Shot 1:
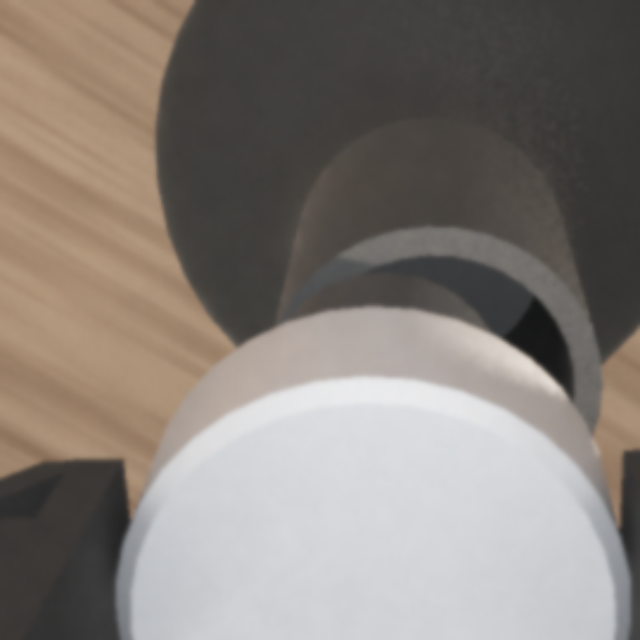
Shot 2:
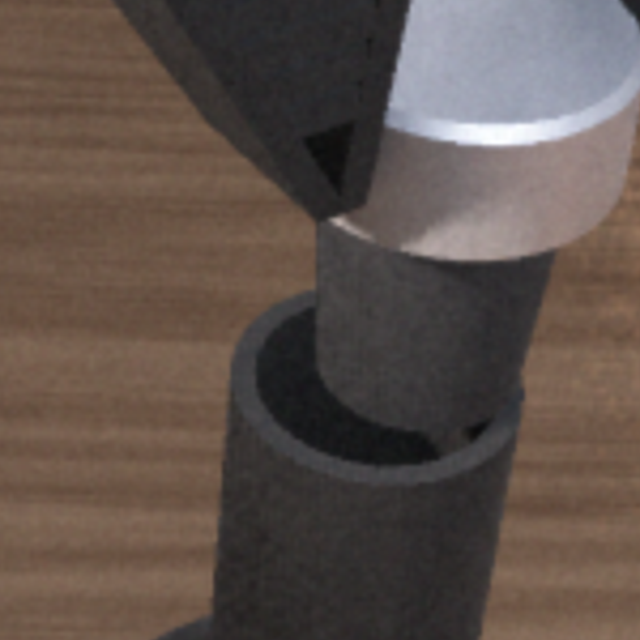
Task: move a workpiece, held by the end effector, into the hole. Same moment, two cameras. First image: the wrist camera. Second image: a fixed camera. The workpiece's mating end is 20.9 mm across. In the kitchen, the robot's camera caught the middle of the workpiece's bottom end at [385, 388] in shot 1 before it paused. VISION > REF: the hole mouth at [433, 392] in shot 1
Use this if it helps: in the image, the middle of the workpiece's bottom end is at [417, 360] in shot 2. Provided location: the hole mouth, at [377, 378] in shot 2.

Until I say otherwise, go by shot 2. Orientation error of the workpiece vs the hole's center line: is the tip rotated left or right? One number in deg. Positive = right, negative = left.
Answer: 0

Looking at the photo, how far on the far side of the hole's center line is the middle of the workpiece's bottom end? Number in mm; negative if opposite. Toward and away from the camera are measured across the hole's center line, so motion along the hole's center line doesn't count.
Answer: 1.8

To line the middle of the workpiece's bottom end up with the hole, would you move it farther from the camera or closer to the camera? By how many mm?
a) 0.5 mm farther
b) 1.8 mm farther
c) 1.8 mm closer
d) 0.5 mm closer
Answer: c
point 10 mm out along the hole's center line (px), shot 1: [434, 445]
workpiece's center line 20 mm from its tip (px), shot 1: [379, 503]
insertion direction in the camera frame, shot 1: [0.02, -0.48, 0.88]
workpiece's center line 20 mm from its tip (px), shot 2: [443, 182]
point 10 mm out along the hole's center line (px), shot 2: [388, 293]
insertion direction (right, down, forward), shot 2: [-0.07, 0.80, 0.60]
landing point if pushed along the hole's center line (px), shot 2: [416, 370]
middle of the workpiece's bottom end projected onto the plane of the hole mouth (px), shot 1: [385, 382]

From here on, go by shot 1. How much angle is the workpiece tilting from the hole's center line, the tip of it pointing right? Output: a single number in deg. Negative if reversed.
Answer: 0
